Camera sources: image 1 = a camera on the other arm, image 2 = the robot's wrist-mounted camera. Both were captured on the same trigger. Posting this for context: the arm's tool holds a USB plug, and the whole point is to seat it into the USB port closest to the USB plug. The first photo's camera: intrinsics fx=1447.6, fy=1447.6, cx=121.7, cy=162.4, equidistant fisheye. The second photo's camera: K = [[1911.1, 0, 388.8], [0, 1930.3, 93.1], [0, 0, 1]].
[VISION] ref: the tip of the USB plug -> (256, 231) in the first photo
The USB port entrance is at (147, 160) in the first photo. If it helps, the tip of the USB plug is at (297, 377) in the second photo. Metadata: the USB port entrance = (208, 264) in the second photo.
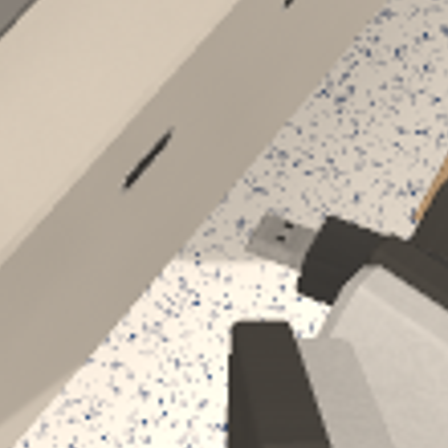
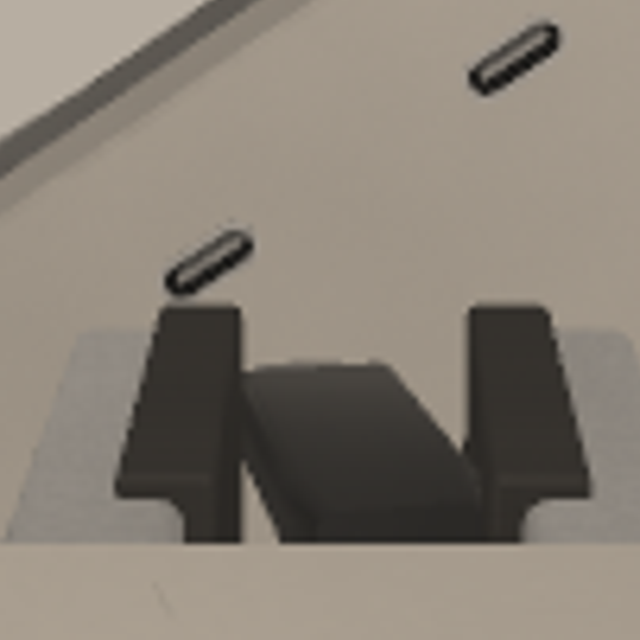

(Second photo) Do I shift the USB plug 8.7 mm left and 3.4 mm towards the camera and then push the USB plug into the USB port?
No. Tilt the USB plug's back end 10° left and 11° away from the camera, pivoting on its leading end. Turn it 35° counterclockwise, as seen from its back end. Then make that move, and push it straight in.
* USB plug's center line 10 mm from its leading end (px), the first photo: (334, 260)
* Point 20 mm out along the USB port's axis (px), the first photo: (289, 256)
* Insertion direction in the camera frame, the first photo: [-0.79, -0.54, 0.30]
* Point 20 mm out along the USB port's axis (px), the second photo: (189, 356)
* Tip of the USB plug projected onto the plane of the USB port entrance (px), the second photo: (302, 314)
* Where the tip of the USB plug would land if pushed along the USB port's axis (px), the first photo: (167, 171)
